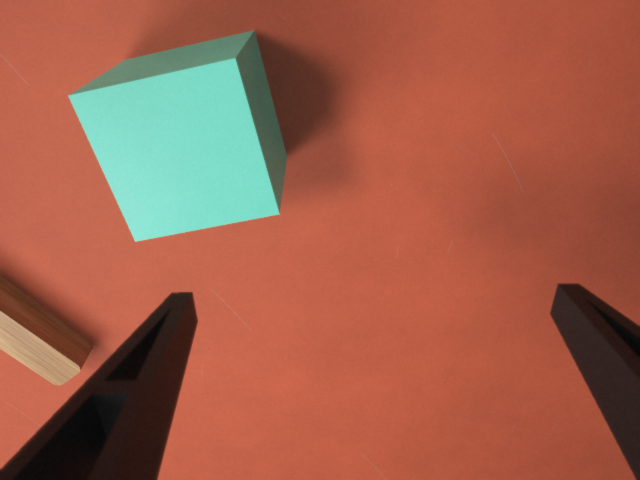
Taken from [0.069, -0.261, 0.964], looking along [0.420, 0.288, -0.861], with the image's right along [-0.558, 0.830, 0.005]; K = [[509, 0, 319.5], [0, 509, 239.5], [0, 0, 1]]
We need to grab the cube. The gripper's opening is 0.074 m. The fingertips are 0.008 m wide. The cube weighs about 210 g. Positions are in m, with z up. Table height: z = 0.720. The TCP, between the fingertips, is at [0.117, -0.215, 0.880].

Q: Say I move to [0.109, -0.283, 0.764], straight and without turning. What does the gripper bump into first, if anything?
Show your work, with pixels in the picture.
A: Path of the gripper's tip: [374, 302] to [205, 5]
Height above the table: 0.160 m to 0.044 m
Nothing is in the way.
Answer: Nothing
